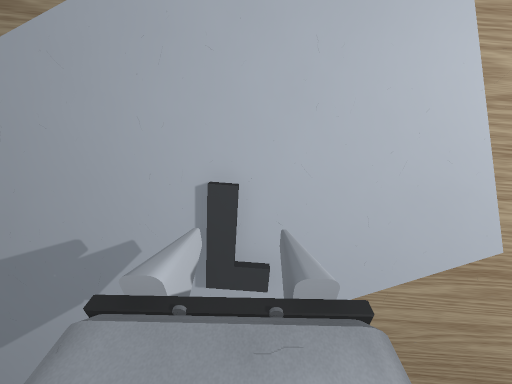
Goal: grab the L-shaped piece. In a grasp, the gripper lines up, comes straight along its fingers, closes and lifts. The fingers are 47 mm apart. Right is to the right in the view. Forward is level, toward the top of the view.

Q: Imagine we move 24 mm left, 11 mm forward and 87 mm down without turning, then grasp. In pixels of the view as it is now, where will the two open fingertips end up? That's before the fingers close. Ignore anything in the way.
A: [201, 186] and [247, 187]

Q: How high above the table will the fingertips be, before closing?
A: 5 mm

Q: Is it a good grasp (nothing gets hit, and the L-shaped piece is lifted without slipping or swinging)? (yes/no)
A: yes
